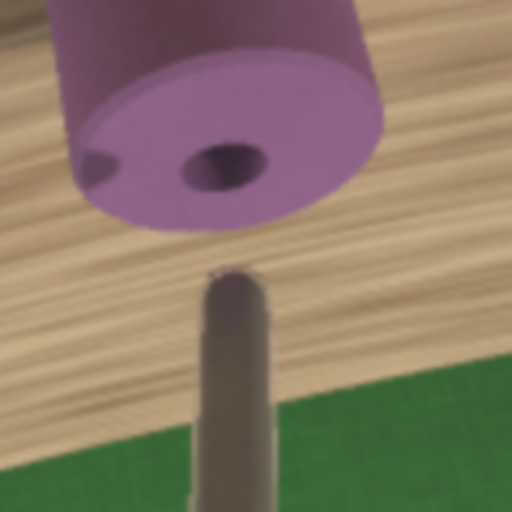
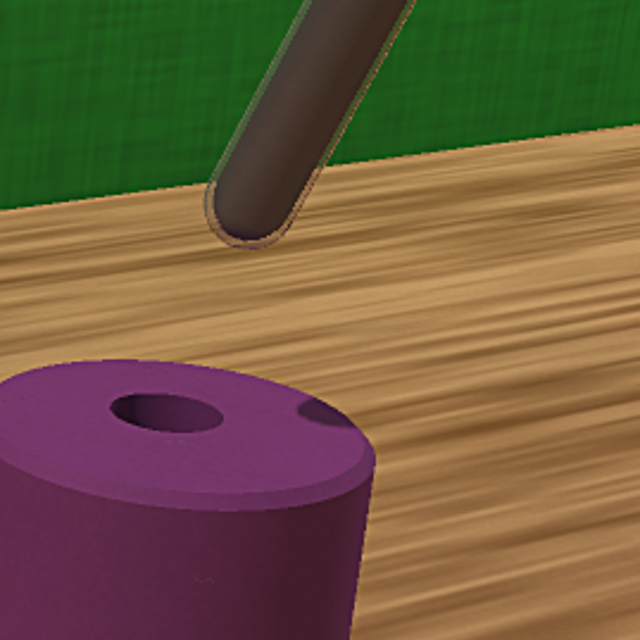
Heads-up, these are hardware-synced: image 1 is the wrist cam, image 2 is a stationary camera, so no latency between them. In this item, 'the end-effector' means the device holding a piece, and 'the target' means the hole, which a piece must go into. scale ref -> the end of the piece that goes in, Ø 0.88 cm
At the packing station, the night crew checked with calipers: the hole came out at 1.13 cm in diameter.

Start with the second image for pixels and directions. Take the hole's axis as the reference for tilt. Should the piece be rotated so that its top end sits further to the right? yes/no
no
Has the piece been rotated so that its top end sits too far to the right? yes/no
yes
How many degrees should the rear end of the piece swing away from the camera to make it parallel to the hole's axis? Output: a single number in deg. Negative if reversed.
12
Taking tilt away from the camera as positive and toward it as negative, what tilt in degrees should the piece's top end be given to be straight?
+12°
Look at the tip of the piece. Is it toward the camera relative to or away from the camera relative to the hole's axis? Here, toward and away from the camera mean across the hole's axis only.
Toward
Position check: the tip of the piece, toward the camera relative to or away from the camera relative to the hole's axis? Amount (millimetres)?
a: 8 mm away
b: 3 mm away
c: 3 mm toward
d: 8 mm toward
c
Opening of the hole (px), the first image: (224, 168)
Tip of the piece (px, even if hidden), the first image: (235, 277)
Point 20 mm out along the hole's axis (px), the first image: (251, 302)
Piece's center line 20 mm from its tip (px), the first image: (234, 396)
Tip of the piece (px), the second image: (230, 239)
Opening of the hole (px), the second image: (166, 412)
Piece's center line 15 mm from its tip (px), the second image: (301, 108)
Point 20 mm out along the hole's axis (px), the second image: (190, 214)
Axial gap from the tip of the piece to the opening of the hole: 19 mm
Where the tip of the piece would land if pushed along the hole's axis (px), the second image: (207, 426)
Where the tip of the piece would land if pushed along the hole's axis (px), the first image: (209, 150)
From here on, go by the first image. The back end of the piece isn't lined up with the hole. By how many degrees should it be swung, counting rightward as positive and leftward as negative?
+7°
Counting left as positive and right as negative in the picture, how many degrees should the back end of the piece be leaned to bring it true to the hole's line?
-7°
